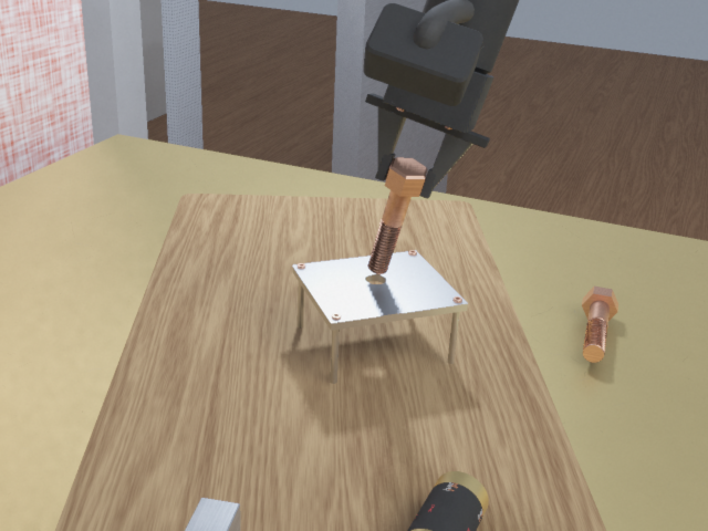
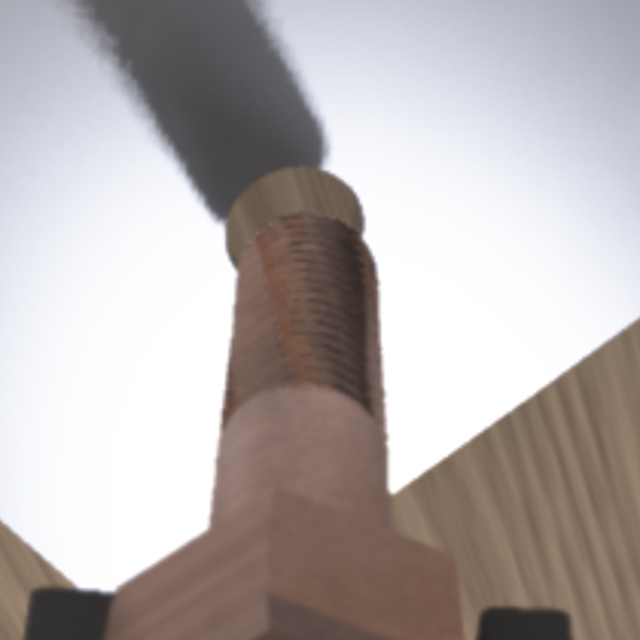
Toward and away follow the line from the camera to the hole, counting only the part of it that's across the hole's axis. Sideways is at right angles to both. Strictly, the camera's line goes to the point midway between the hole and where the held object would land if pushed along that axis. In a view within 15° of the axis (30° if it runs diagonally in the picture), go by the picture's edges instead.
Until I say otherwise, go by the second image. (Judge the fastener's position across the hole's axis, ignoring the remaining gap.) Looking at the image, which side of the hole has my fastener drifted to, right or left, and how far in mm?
Left, 1 mm

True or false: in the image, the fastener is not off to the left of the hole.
False

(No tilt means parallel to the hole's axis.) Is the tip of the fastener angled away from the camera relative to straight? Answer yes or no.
yes

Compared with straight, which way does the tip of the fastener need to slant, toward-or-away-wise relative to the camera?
Toward the camera

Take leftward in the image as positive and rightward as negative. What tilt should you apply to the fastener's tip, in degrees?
9°
